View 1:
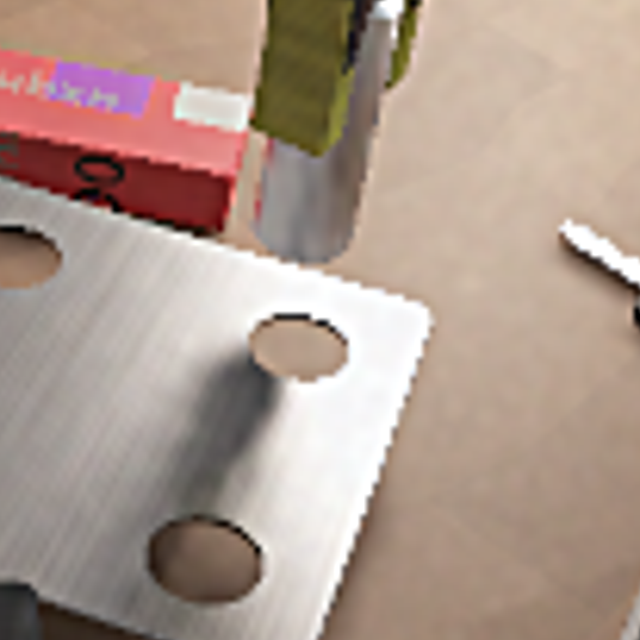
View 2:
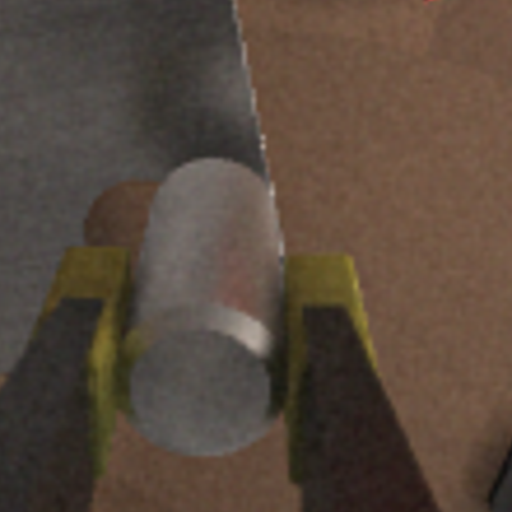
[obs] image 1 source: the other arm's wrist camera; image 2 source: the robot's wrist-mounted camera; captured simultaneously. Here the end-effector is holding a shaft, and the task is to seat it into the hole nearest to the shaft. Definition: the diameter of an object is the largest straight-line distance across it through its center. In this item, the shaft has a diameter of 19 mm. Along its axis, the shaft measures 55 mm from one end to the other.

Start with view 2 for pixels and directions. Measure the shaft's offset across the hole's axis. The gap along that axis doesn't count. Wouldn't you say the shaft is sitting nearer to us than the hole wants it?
Yes

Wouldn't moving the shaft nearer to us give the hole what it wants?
No

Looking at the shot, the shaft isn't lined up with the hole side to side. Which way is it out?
Right

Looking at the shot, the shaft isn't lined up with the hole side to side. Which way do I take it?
Left
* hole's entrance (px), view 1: [300, 346]
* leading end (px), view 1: [300, 240]
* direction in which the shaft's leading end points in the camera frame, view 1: [-0.14, 0.85, 0.51]
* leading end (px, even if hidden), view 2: [213, 214]
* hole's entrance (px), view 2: [141, 234]
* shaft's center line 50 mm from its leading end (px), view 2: [201, 369]
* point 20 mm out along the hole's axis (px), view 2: [129, 282]
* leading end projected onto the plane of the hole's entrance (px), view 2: [215, 186]
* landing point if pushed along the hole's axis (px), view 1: [290, 294]

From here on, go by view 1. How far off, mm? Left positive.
3.8 mm
